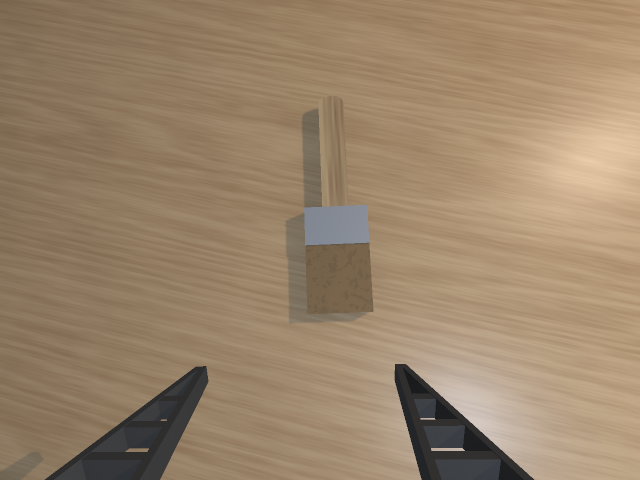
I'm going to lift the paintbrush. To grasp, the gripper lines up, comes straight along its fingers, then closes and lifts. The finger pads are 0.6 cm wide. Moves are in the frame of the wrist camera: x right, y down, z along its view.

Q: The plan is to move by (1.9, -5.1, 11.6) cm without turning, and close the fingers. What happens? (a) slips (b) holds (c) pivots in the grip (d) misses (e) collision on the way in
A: b
